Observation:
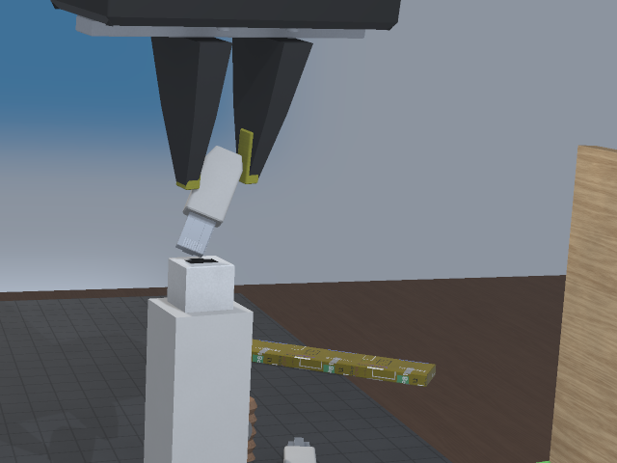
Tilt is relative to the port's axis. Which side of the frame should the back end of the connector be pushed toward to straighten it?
Left
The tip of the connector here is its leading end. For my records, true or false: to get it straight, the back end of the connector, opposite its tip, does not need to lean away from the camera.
True
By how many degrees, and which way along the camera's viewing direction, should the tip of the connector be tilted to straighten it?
25° away from the camera
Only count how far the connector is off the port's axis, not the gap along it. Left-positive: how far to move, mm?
-5.1 mm
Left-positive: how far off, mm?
5.1 mm
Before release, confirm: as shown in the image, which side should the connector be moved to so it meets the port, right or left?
Right
